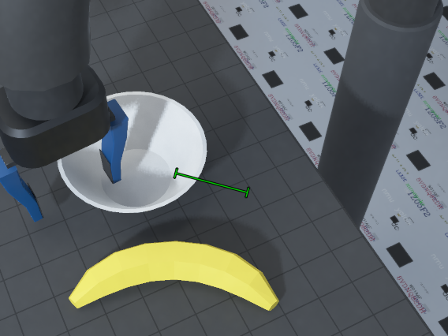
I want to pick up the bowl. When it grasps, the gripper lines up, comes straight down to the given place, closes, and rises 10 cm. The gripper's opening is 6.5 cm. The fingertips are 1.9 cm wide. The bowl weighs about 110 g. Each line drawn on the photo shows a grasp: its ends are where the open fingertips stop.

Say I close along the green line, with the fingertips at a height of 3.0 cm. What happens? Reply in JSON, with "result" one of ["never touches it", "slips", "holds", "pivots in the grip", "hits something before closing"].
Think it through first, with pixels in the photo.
Open fingertips: [175, 173] and [247, 192]
Way in: clear.
The fingers overlap it by 1.9 cm from their tips.
Width at the pads: 1.7 cm
Once gripped, the pads press on it about 20° from head-on.
Weight: about 110 g
Center of mass: [134, 166], 5.6 cm horizontally from the middle of where it's gripped
That's more twist than the pads can resist.
Answer: {"result": "pivots in the grip"}
